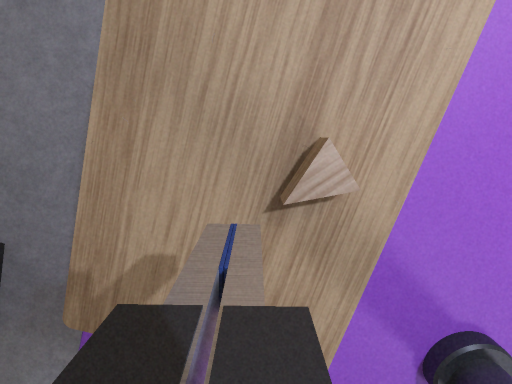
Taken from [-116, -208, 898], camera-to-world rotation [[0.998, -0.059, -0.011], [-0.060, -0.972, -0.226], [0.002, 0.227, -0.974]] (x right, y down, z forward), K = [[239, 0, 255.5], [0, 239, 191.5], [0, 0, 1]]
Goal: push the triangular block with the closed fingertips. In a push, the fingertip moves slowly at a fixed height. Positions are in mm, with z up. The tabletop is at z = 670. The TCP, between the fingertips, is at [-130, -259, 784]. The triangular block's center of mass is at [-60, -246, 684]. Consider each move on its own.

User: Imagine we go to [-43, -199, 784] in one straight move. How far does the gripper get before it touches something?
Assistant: All the way

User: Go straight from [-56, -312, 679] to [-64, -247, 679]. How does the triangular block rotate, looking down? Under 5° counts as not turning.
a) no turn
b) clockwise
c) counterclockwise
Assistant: b

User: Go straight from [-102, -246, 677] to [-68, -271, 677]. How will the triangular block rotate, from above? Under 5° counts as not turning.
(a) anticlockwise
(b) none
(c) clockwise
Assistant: a

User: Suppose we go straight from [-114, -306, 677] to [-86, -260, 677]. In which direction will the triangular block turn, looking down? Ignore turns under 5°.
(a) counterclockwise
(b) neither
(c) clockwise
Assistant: c

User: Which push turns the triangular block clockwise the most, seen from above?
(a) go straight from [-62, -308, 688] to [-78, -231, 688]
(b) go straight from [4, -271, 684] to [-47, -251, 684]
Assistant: (a)

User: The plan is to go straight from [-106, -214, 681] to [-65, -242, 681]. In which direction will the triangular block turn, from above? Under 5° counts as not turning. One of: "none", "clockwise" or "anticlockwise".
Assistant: none

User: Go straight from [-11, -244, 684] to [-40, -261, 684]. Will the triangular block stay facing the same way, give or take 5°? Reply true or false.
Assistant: false

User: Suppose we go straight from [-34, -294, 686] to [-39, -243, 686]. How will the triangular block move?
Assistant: It slides, and turns counterclockwise by about 45° (seen from above).

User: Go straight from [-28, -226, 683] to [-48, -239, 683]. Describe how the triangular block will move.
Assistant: It slides along with almost no turn.

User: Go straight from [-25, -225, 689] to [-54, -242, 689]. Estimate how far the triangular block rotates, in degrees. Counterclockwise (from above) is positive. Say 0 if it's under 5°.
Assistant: 0

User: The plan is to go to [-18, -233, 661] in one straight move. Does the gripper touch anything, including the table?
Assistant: Yes.

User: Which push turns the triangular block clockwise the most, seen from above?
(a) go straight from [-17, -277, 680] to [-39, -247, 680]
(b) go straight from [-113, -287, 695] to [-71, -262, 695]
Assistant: (b)

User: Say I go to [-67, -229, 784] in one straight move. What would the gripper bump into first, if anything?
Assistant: Nothing
